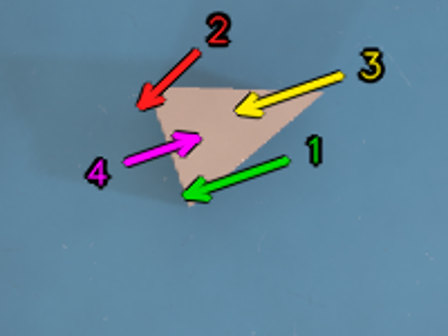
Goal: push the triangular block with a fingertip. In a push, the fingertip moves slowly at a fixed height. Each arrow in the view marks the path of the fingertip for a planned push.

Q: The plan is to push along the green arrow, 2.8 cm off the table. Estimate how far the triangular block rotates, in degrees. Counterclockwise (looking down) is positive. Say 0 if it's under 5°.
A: -14
